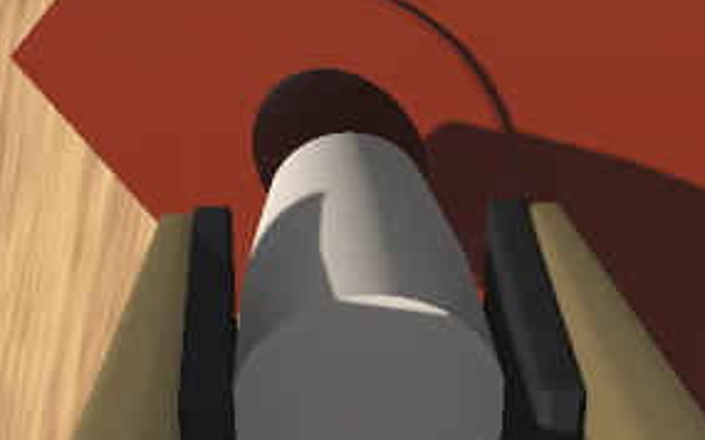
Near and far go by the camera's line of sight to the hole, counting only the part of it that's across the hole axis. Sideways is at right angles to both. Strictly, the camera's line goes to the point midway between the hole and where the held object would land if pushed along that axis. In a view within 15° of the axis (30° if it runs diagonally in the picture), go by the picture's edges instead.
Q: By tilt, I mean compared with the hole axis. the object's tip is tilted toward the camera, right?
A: no
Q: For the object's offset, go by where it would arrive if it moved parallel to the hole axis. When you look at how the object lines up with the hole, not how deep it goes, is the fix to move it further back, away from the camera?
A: Yes
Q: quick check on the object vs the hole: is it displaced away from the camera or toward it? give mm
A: toward the camera, 4.7 mm
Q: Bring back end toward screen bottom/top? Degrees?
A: Toward screen top, 23°
